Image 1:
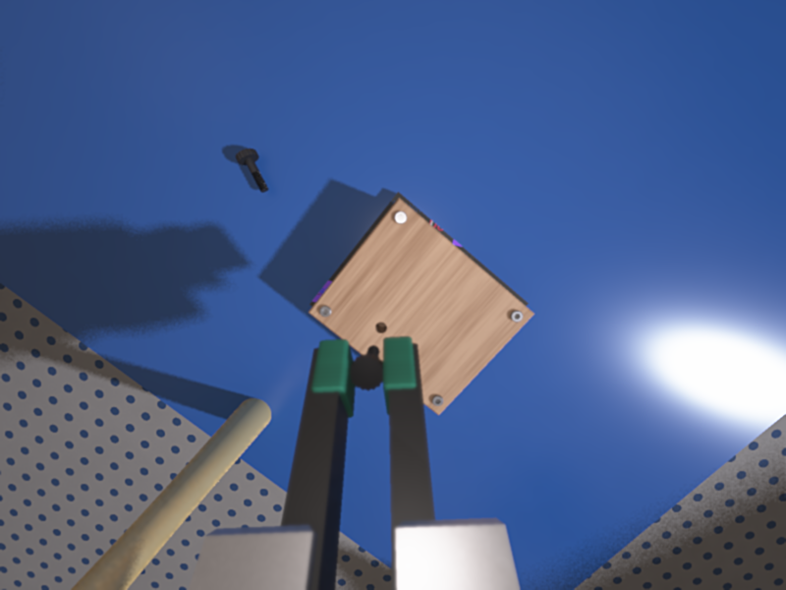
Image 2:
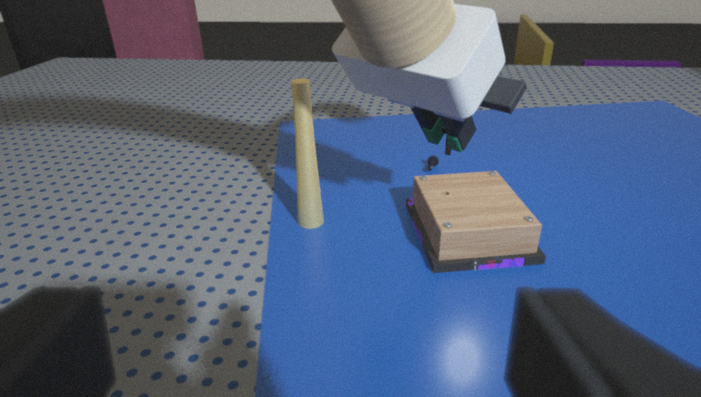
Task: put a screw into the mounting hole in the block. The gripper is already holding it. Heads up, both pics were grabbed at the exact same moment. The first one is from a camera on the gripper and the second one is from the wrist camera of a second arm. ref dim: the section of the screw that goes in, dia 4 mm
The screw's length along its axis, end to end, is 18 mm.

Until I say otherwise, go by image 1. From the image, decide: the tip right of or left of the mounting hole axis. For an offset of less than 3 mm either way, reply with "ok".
ok
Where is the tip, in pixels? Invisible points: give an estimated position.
[373, 350]
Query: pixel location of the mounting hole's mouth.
[381, 327]
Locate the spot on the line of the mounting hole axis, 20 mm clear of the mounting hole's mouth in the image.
[376, 343]
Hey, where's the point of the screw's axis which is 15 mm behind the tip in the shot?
[368, 369]
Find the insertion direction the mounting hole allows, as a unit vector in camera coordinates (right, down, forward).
[0.03, -0.16, 0.99]
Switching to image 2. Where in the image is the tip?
[447, 154]
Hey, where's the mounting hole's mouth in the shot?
[445, 193]
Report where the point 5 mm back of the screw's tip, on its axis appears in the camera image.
[448, 146]
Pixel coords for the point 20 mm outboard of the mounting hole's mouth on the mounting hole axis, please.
[447, 165]
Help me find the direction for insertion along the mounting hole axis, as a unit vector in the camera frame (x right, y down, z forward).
[0.02, 0.87, 0.49]
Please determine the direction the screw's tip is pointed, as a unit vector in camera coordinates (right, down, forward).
[0.02, 0.87, 0.48]
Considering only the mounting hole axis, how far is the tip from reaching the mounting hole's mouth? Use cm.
2.75 cm
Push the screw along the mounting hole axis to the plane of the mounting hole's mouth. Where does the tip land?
[444, 192]
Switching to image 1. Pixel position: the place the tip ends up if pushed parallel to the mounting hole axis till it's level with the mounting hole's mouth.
[380, 327]
